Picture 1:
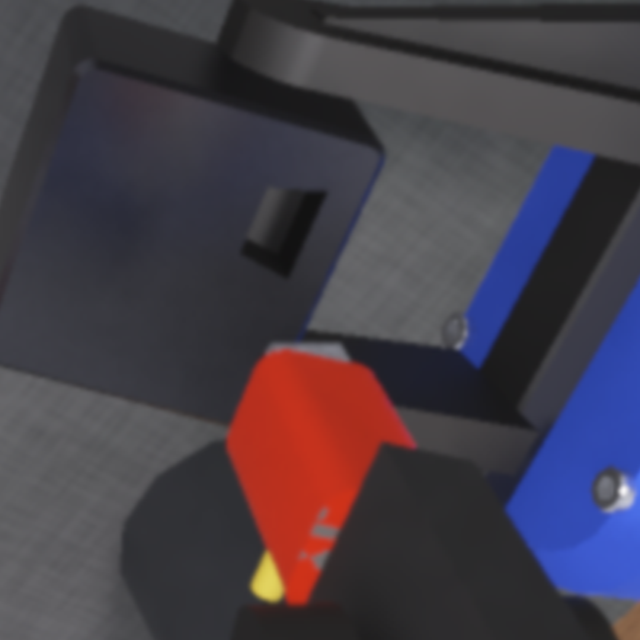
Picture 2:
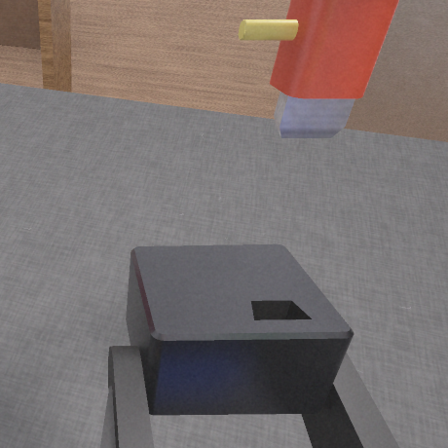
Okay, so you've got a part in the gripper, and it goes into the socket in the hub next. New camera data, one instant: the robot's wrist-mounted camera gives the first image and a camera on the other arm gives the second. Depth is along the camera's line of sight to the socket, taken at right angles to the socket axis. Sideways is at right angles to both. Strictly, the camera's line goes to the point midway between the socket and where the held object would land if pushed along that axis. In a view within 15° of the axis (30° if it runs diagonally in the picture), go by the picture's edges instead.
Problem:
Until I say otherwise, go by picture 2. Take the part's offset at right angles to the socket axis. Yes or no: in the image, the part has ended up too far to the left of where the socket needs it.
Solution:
Yes
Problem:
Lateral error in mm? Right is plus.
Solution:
-3.4 mm
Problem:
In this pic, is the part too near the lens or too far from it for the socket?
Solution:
Too far
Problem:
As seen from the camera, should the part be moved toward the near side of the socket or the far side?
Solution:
near
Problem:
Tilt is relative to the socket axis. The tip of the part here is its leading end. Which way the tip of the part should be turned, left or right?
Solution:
It should be turned to the right.
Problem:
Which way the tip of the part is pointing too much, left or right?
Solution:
It points too much to the left.
